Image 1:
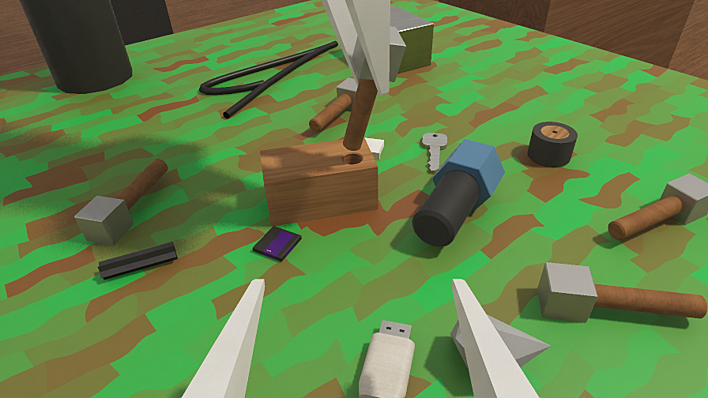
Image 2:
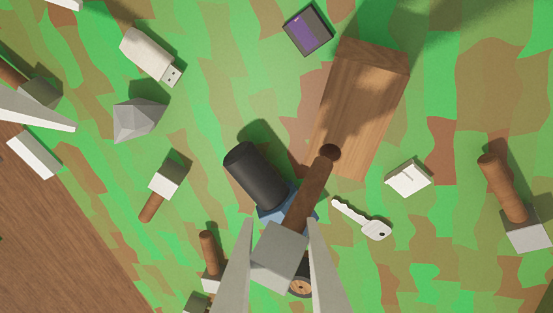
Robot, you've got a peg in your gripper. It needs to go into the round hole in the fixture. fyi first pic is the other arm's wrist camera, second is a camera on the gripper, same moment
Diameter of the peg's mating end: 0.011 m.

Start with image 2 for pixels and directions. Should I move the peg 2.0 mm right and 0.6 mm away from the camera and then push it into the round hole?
Not yet. Swing the peg's tail end 10° right and 12° towards the camera, pivoting on its tip. Then make that move, and guide it straight in.
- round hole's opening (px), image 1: (352, 158)
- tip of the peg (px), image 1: (351, 146)
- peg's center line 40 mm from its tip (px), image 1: (367, 87)
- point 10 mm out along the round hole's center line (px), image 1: (351, 144)
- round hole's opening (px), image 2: (329, 153)
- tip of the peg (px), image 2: (324, 162)
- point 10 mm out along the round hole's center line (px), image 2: (327, 164)
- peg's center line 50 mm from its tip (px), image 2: (287, 237)
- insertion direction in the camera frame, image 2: [0.24, -0.57, 0.79]
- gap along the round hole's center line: 9.9 mm
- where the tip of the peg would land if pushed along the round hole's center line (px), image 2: (326, 151)
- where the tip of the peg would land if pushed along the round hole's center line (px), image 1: (352, 160)

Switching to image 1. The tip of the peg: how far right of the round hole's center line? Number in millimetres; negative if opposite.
-0.1

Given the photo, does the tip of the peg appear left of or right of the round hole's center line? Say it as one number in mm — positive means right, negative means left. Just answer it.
-0.1
